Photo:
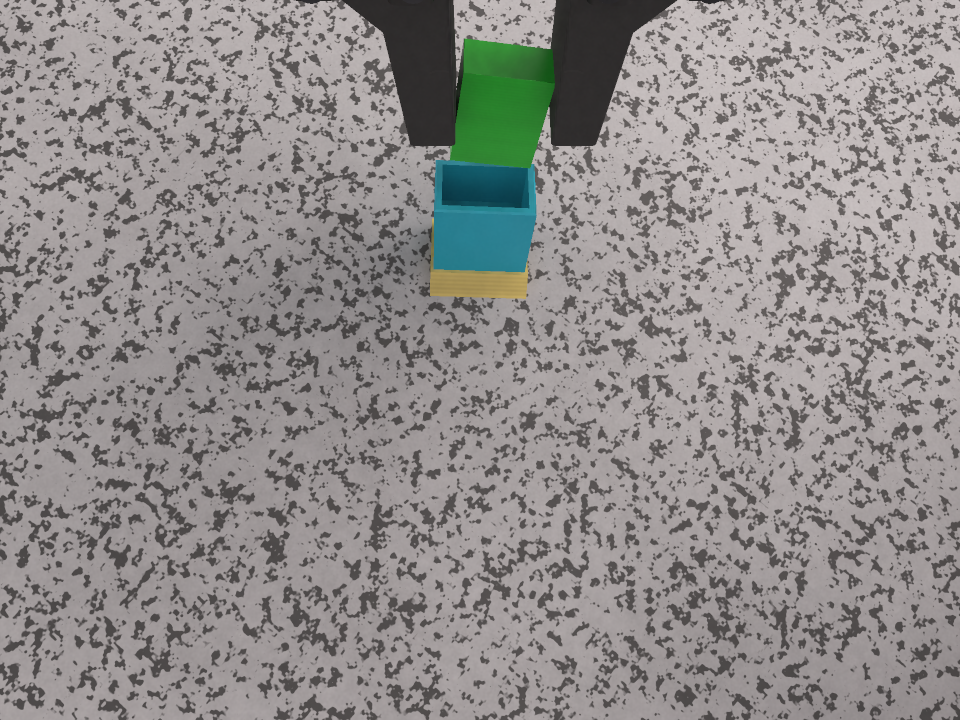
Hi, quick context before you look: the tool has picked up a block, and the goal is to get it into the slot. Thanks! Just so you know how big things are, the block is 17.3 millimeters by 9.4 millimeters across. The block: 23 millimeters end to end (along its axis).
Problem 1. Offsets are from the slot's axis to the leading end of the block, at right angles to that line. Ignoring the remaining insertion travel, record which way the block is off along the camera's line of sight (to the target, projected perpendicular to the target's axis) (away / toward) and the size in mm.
Away, 4 mm
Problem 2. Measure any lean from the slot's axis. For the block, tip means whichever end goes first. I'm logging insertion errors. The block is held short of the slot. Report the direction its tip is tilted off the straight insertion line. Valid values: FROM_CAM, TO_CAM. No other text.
TO_CAM
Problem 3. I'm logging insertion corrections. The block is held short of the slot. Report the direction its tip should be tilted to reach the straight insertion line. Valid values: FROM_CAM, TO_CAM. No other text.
FROM_CAM
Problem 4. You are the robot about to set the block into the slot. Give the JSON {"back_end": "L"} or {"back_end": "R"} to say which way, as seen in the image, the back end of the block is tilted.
{"back_end": "R"}
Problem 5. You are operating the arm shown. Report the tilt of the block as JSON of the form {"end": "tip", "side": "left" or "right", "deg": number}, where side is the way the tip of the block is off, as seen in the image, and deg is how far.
{"end": "tip", "side": "left", "deg": 5}
